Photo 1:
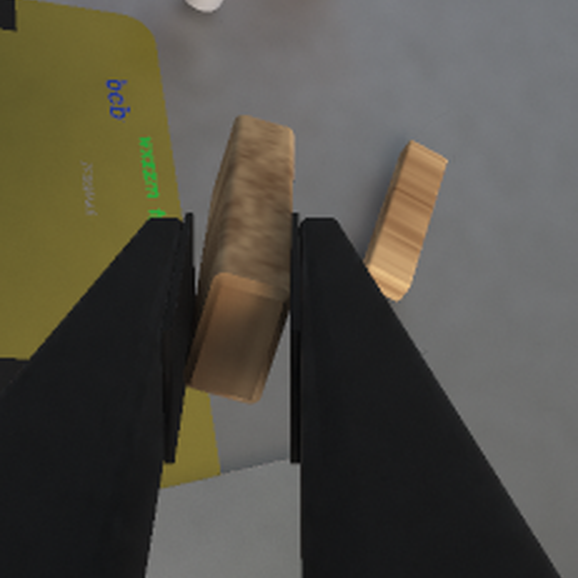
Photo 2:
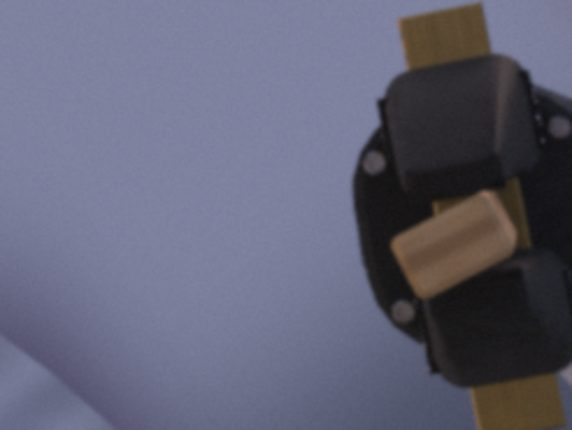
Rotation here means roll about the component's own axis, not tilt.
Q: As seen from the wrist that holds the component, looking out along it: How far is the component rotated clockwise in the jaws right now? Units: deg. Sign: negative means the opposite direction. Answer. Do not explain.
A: +17
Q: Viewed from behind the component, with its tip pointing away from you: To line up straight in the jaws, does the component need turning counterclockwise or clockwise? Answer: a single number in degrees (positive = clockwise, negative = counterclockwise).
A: -17
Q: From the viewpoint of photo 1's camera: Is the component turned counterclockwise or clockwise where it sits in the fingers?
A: clockwise
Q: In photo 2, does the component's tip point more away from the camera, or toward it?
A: toward
